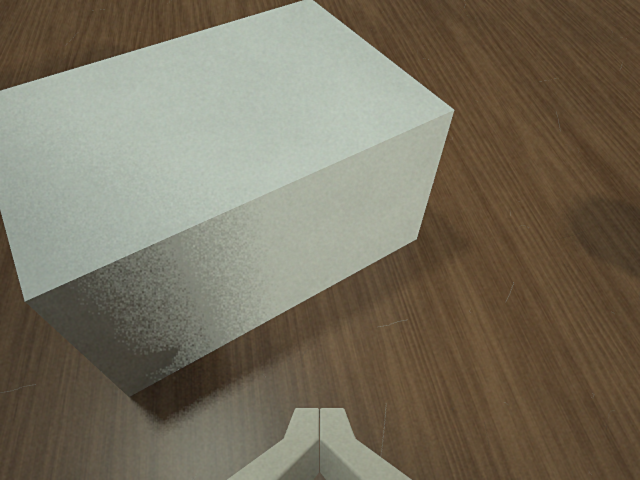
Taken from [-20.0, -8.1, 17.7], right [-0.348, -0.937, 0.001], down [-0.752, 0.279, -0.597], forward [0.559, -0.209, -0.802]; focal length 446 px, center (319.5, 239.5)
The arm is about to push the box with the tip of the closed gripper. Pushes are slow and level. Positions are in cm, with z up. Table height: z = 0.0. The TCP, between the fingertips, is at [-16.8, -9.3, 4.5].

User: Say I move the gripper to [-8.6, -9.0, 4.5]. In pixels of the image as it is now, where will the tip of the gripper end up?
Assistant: [237, 215]

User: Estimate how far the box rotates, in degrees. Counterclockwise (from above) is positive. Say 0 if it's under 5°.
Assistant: 0

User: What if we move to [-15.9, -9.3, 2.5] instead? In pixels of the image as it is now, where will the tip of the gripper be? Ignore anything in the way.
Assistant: [309, 411]

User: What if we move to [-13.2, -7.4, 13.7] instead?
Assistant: [123, 75]

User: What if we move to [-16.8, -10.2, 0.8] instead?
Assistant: [344, 442]

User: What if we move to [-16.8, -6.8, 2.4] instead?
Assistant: [243, 471]
